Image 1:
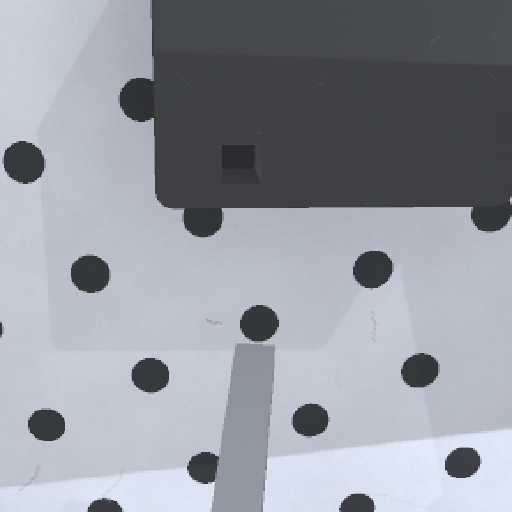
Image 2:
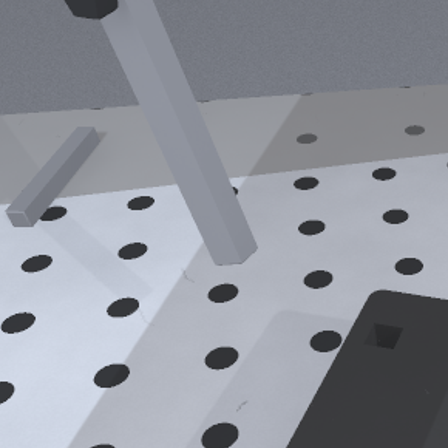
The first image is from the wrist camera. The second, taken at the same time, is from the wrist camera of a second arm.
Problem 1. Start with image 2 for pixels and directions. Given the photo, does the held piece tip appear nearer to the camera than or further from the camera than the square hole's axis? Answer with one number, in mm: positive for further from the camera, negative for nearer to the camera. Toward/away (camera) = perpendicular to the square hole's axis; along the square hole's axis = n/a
16
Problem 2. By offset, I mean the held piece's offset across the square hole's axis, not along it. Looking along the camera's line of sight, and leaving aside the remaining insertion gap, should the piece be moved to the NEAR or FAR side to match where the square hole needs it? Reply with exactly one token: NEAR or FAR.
NEAR
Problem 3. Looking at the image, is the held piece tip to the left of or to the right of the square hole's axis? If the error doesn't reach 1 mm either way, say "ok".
left
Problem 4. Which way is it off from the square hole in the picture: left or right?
Left
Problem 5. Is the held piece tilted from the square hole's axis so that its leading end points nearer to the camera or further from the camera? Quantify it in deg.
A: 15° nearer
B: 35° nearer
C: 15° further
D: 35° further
A
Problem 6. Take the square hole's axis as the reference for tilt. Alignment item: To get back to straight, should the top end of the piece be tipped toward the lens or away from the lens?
The top end should be tipped 15° toward the lens.
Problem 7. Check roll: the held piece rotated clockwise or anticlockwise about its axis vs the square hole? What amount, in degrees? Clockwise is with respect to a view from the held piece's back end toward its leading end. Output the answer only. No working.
0°
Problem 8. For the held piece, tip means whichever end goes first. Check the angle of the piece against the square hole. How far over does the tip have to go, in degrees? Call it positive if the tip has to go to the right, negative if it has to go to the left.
-8°
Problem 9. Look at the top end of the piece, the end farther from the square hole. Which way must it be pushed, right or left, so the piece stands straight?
Right
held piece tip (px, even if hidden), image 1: (255, 357)
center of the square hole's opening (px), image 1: (241, 164)
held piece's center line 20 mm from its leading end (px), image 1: (247, 429)
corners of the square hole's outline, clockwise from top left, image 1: (222, 145), (261, 144), (260, 183), (222, 184)
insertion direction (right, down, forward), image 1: [-0.01, -0.35, 0.94]
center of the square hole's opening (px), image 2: (383, 335)
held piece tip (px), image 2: (237, 258)
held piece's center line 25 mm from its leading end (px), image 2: (192, 157)
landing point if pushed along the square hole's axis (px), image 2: (256, 319)
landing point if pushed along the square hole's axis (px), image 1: (247, 320)
